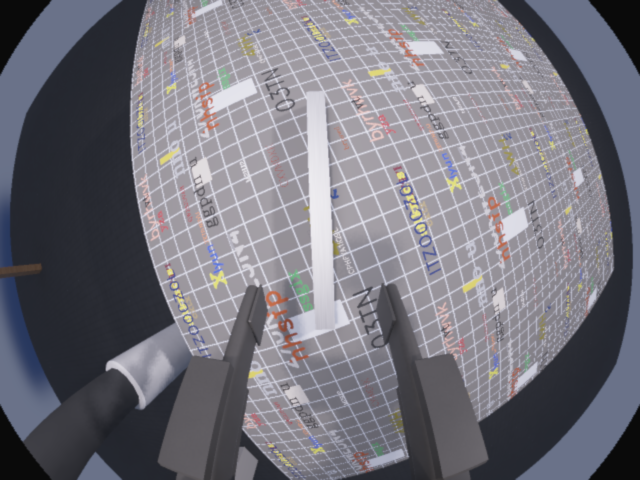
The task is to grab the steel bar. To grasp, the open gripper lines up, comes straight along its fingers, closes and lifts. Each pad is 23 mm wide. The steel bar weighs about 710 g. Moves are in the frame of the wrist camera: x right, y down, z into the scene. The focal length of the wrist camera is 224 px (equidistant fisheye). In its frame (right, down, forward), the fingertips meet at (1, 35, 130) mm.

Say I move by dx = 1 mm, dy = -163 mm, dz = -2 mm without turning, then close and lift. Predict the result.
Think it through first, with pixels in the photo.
Open fingertips: (275, 67) and (369, 66)
Their height above the table: 78 mm
Way in: clear.
Between the pads: nothing. They close 97 mm to the side of it.
Answer: The fingers miss it, and close on air.

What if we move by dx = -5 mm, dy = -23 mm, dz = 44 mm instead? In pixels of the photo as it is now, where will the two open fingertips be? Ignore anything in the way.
(271, 255) and (358, 254)

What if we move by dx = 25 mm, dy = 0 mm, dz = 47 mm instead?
(309, 283) and (392, 281)

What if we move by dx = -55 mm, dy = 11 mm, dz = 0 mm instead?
(190, 307) and (287, 314)
